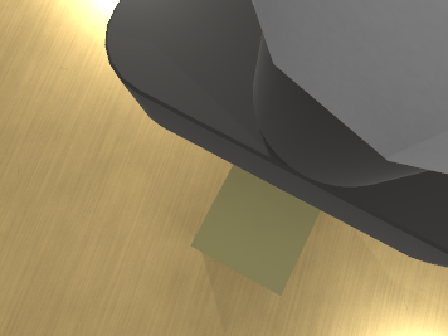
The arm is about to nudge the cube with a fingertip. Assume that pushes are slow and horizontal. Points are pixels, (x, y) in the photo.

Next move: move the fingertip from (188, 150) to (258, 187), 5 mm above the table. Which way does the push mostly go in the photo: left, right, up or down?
right

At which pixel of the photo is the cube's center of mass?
(254, 223)

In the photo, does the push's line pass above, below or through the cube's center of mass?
Above it

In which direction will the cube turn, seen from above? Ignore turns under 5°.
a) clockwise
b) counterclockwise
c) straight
a
